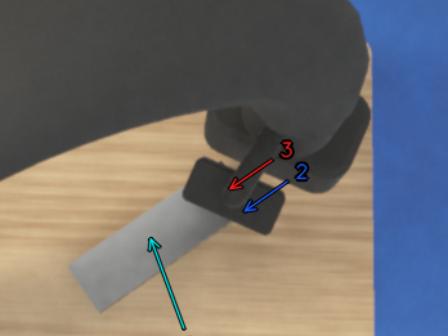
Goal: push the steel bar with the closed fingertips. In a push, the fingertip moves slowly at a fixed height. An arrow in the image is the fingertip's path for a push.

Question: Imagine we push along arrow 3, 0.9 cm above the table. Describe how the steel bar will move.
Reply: It slides along with almost no turn.
